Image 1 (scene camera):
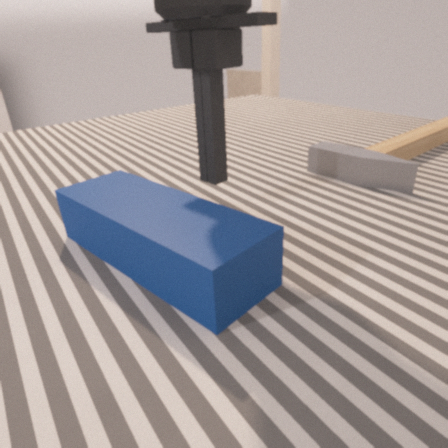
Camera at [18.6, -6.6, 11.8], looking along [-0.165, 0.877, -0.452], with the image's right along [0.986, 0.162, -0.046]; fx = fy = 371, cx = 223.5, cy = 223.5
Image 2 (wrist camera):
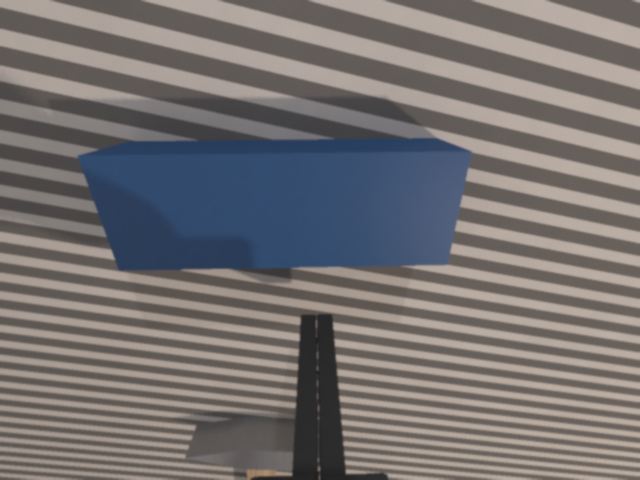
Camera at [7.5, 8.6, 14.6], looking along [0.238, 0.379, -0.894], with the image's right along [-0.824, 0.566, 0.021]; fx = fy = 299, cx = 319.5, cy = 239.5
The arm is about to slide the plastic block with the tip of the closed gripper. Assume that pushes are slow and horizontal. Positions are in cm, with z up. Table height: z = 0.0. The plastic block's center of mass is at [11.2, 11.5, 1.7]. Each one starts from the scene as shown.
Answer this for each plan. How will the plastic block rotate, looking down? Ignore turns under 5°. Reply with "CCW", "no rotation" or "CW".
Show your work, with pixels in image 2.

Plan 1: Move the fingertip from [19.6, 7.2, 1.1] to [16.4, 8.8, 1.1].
Center of mass: [284, 201]
Path: [91, 222] to [164, 212]
Looking along the push, its line passes 0.1 cm left of the center of mass.
That leaves almost no lever to turn it.
Answer: no rotation

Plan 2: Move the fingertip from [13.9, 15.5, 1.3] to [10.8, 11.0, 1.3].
Center of mass: [284, 201]
Path: [290, 284] to [284, 184]
The line of the push goes through the center of mass.
That leaves almost no lever to turn it.
Answer: no rotation

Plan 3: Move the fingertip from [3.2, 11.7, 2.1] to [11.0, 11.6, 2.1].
Center of mass: [284, 201]
Path: [454, 95] to [287, 204]
Looking along the push, its line passes 0.1 cm left of the center of mass.
The fingertip meets that side 57° from head-on, so it slides along it, and the force ends up left of the center of mass.
That turns it clockwise.
Answer: CW

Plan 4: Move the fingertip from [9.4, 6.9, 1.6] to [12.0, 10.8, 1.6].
Center of mass: [284, 201]
Path: [249, 82] to [260, 199]
Looking along the push, its line passes 1.1 cm right of the center of mass.
Pushing on the right turns it counterclockwise.
Answer: CCW

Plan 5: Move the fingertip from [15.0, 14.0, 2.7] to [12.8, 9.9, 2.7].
Center of mass: [284, 201]
Path: [251, 290] to [228, 201]
Looking along the push, its line passes 2.2 cm left of the center of mass.
Pushing on the left turns it clockwise.
Answer: CW

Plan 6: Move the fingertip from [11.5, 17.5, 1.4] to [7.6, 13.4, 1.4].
Center of mass: [284, 201]
Path: [348, 289] to [372, 188]
Looking along the push, its line passes 3.9 cm right of the center of mass.
Pushing on the right turns it counterclockwise.
Answer: CCW
